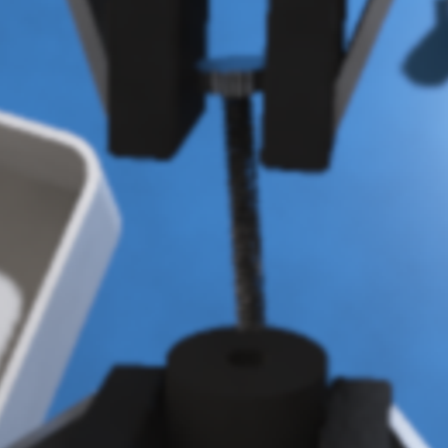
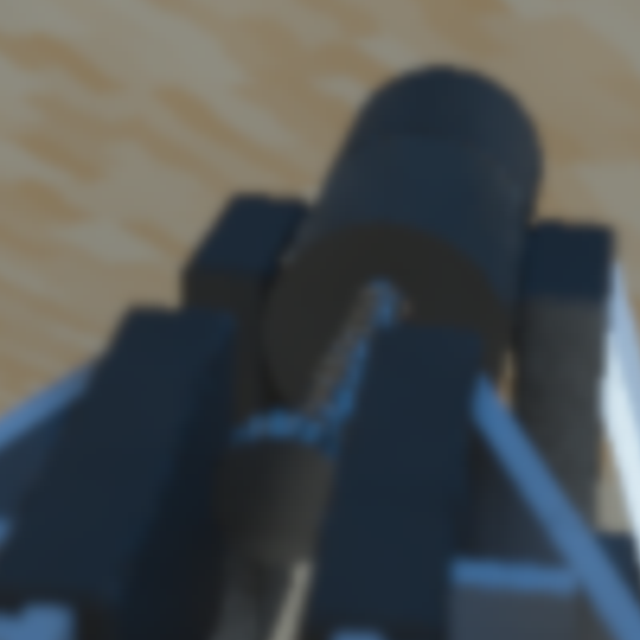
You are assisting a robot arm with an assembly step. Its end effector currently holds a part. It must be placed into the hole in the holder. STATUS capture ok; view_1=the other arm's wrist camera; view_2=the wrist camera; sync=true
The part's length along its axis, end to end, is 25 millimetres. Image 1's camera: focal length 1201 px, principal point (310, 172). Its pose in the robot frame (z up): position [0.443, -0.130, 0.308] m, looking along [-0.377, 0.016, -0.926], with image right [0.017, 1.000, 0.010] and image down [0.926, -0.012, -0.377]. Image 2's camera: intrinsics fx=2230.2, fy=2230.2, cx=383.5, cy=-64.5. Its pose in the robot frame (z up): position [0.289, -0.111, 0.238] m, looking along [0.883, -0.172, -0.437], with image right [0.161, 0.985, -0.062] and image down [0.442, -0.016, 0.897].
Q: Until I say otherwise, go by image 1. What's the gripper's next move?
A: Tilt the part's rear end 4° right, pivoting on its leading end. Move the part 2.9 mm towards the camera. Then guide it straight in.
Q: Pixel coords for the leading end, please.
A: (251, 325)
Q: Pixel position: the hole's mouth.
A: (247, 358)
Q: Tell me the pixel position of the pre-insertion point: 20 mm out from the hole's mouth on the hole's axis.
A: (250, 146)
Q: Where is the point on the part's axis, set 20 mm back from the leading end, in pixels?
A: (238, 116)
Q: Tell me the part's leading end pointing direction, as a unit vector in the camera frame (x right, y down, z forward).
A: [0.04, 0.96, 0.29]
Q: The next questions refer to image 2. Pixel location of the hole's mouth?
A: (385, 339)
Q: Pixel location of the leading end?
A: (382, 306)
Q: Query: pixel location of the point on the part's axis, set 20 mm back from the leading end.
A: (302, 456)
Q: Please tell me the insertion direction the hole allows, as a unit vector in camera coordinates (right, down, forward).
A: [0.13, -0.23, 0.97]
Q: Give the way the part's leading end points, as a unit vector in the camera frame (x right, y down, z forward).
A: [0.20, -0.22, 0.95]
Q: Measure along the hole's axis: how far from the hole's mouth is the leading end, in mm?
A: 1.9 mm
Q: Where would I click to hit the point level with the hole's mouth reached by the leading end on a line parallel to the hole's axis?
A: (387, 294)
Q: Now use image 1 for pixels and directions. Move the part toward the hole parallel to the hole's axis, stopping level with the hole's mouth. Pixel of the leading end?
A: (251, 344)
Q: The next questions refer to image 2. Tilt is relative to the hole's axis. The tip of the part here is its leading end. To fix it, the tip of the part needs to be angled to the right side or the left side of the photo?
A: It needs to be angled to the left side.
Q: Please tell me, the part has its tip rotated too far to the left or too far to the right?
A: Too far to the right.
